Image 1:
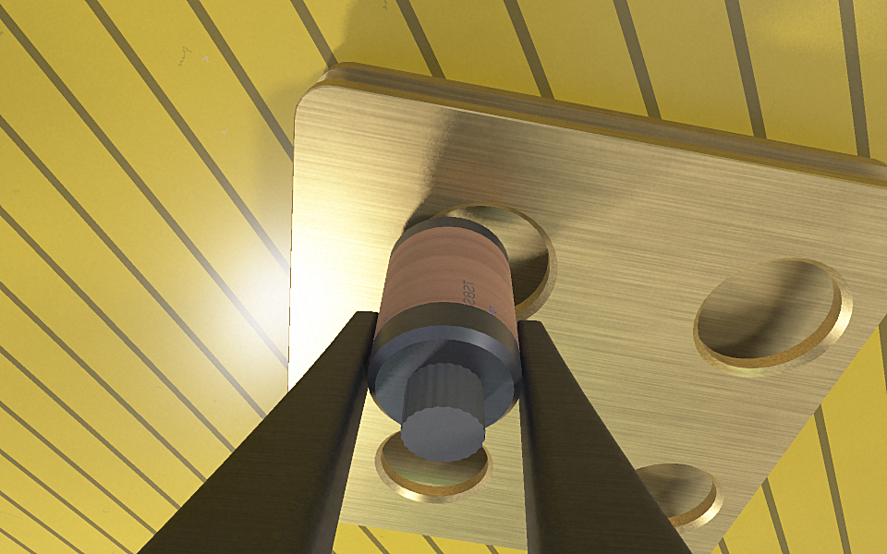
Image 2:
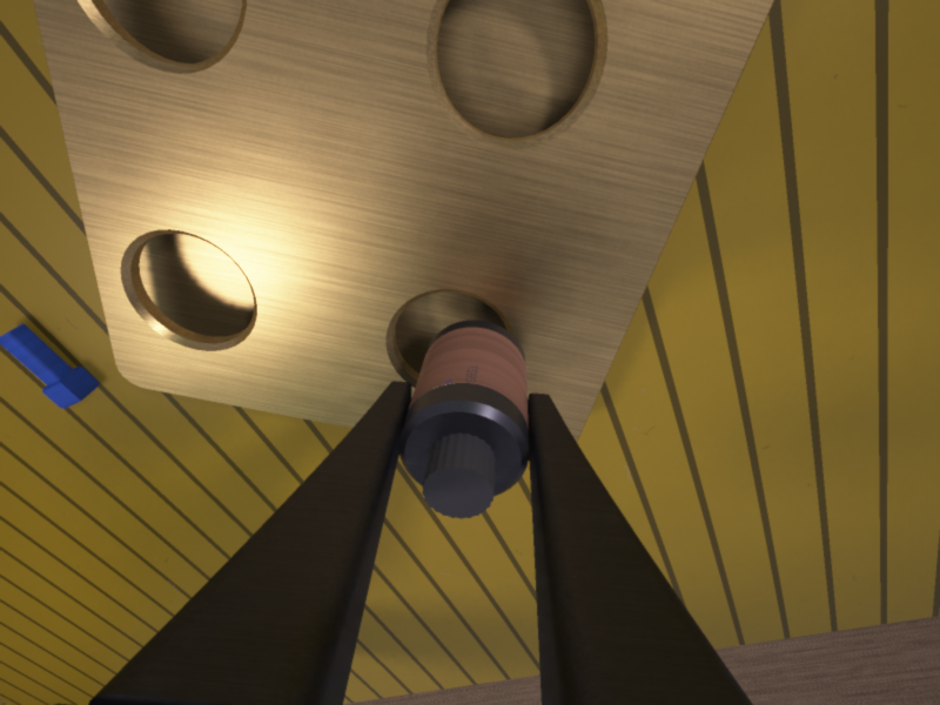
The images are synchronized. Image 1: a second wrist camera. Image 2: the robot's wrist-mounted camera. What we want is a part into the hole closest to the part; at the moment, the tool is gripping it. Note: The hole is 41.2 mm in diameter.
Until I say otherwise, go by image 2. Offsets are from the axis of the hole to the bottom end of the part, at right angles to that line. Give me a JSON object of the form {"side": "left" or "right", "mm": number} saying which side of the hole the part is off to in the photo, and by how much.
{"side": "right", "mm": 9.4}
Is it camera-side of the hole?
No.
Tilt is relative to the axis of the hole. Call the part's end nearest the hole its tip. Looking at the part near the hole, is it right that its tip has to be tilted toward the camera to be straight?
Yes
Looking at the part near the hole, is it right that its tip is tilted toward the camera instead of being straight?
No
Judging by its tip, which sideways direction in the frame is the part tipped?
Right
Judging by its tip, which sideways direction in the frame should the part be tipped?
Left
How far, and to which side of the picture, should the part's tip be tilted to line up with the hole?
2° to the left
